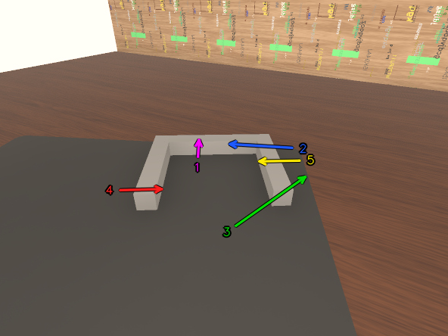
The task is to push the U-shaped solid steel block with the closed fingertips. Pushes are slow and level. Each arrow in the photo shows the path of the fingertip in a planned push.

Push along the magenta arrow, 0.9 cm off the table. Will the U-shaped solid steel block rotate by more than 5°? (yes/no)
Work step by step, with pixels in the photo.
The push goes from (197, 157) to (199, 140).
In the photo, it goes mostly up.
The center of mass is at (213, 158).
The push's line passes left of the center of mass.
Pushing up, left of the center of mass, turns it clockwise.
Answer: yes
